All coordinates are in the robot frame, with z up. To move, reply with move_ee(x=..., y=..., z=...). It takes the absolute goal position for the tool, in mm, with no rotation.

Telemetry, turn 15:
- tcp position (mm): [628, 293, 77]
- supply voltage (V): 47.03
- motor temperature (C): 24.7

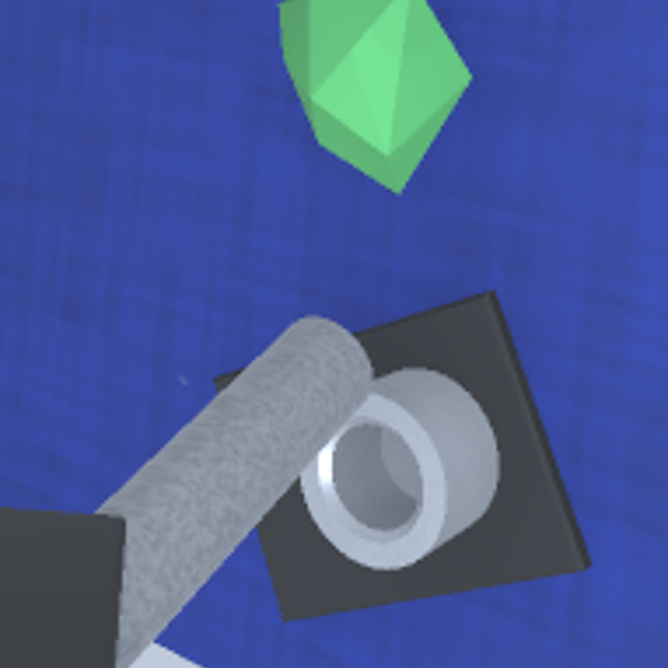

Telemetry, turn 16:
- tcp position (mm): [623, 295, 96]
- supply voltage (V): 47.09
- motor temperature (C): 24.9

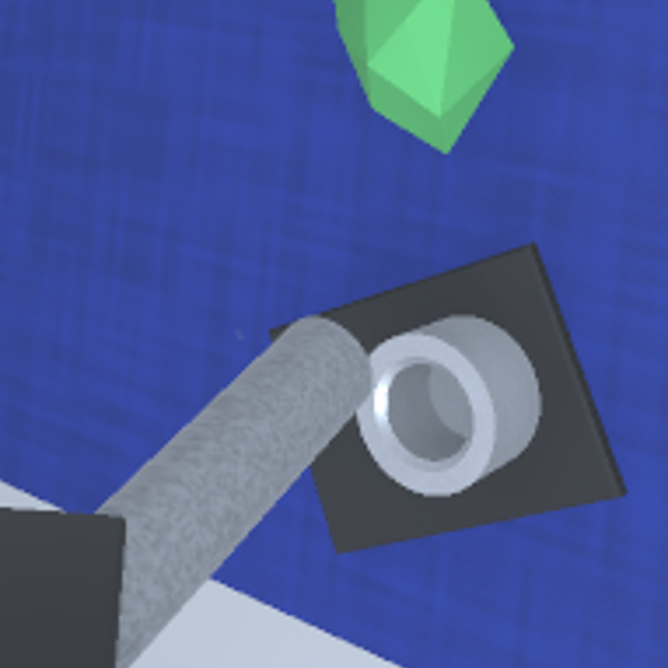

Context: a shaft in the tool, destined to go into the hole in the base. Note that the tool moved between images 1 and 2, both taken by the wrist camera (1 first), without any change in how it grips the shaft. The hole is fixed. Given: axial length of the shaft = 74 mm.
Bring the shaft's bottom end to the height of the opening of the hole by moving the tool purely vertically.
move_ee(x=623, y=295, z=69)
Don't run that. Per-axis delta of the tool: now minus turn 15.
[-5, 2, 19]
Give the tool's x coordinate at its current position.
623 mm
